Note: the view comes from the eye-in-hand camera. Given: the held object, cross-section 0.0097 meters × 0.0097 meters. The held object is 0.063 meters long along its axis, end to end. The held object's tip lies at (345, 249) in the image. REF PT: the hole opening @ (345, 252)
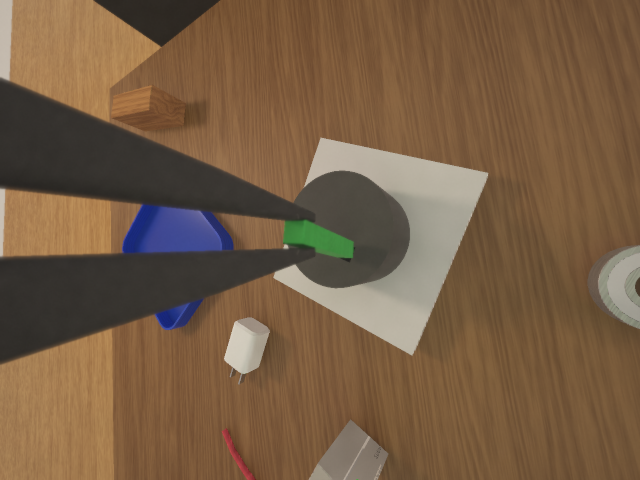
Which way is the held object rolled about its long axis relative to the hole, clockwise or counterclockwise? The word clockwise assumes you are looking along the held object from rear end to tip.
Counterclockwise
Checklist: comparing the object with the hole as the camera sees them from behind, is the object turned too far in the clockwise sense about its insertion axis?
No
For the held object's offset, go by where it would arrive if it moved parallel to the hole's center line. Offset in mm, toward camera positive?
2.4 mm
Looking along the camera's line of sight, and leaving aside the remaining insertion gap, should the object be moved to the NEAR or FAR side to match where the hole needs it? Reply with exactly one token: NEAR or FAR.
FAR
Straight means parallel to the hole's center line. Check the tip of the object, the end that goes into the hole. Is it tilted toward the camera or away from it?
Away from it
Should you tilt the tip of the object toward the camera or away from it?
toward
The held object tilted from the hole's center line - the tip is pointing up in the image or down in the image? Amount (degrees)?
Down, 5.2°
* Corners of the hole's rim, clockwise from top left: (341, 241), (355, 247), (349, 262), (336, 256)
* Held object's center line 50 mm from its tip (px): (308, 236)
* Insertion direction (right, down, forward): [0.48, 0.06, 0.88]
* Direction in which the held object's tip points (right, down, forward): [0.42, 0.15, 0.90]
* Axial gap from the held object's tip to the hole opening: 5.4 mm
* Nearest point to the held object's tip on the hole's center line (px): (342, 251)
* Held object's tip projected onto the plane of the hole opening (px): (349, 250)
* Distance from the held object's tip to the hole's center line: 2.8 mm
